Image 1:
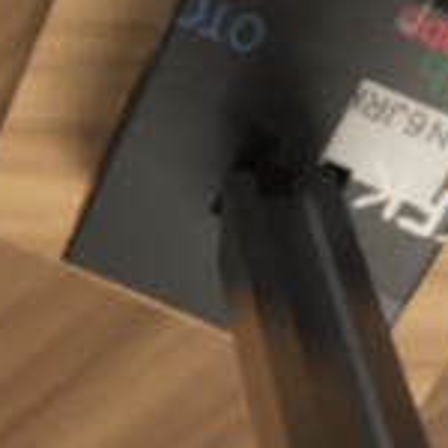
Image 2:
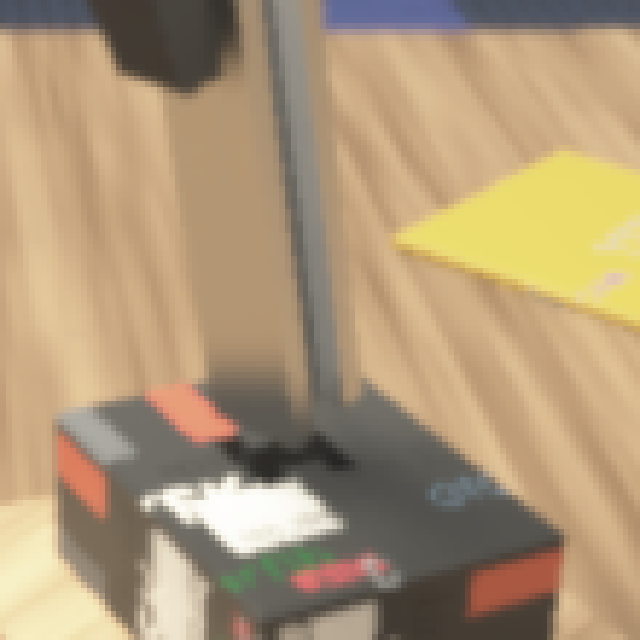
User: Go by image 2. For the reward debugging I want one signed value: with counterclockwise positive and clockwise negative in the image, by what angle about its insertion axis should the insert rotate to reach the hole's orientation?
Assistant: -21°
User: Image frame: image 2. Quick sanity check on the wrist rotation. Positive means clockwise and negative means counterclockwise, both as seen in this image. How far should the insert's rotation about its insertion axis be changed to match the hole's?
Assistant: 21°
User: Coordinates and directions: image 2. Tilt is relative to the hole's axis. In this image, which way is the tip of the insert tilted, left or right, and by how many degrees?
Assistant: Right, 8 degrees
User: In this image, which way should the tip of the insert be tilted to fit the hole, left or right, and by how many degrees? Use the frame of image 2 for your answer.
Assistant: Left, 8 degrees
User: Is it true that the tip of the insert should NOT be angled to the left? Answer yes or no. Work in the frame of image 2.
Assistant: no
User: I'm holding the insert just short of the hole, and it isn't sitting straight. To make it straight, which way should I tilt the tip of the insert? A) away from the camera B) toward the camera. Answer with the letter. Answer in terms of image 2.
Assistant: B
